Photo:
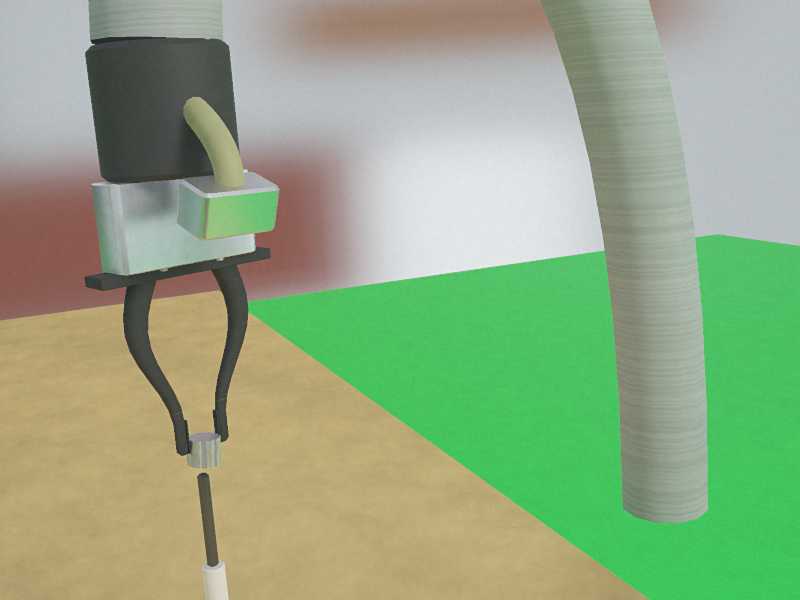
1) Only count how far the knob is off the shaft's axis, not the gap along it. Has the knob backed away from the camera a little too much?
Yes
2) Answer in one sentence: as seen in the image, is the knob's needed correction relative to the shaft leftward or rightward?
Its needed correction is leftward.
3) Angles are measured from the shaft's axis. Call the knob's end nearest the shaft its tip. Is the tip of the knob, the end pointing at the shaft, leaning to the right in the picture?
No
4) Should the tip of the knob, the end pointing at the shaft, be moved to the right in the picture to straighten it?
Yes
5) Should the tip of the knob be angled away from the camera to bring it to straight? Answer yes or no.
yes
